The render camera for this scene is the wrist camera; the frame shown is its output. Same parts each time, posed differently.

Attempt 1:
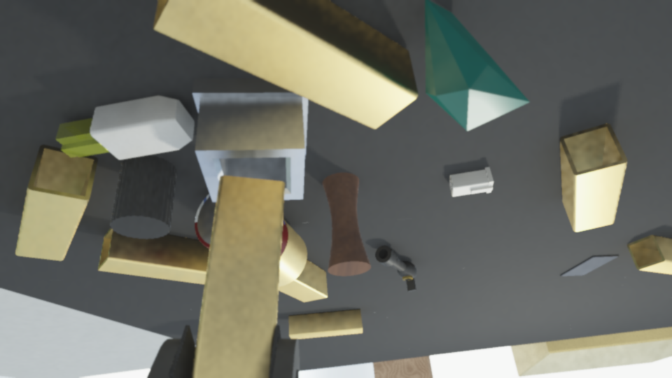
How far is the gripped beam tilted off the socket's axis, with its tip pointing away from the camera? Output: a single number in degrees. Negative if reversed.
-2
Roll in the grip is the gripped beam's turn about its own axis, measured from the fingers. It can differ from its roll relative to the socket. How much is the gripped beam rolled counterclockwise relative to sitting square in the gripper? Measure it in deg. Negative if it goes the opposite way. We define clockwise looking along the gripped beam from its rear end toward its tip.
-13
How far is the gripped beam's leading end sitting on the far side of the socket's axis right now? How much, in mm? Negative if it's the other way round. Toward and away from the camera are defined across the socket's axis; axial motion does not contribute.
-2.3
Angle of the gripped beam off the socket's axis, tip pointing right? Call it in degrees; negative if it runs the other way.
4

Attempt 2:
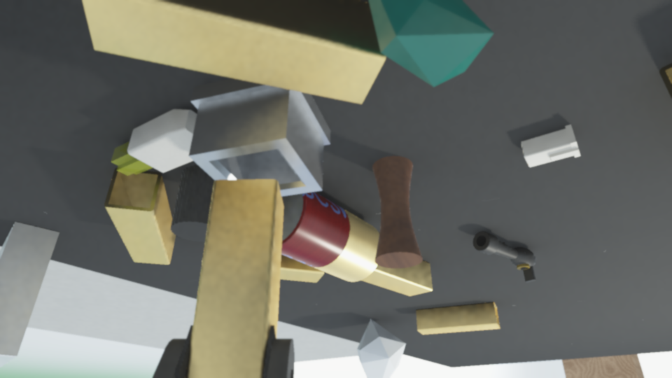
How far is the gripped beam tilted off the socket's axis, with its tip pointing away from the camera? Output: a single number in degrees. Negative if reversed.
1
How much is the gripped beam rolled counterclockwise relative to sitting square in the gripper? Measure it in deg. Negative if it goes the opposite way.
0
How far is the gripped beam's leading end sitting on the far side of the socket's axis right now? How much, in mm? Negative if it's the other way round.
1.3
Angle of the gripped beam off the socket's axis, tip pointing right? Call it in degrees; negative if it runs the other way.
-1
